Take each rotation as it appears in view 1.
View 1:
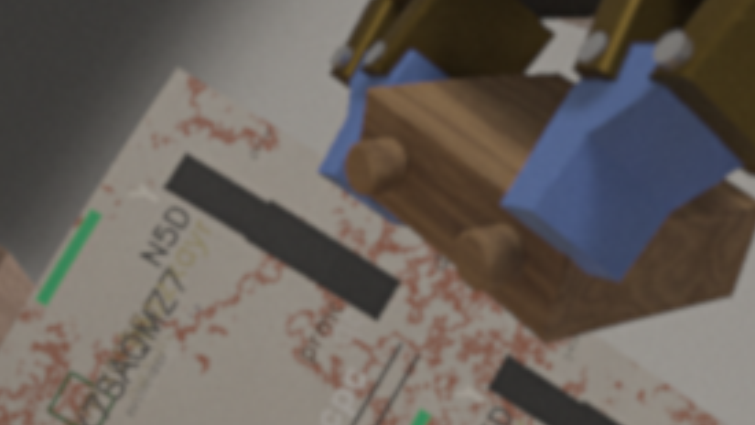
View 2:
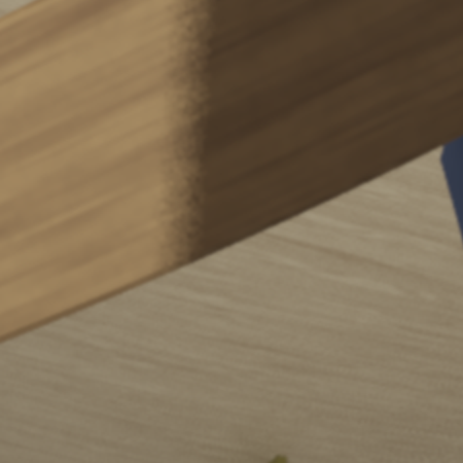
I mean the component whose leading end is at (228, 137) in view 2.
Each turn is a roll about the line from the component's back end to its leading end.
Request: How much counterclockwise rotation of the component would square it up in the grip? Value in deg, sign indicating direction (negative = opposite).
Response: 23
